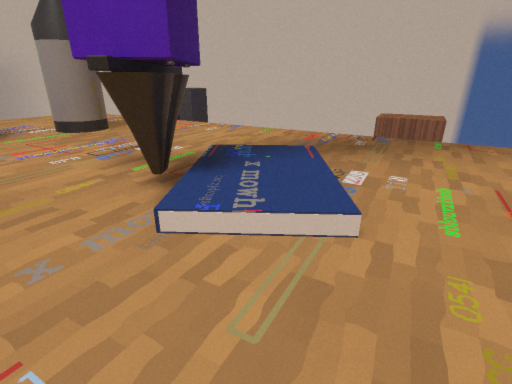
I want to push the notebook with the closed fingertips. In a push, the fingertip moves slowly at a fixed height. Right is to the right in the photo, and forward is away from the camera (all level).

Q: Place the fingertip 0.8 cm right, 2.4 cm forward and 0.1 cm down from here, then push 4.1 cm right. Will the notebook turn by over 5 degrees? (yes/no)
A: yes
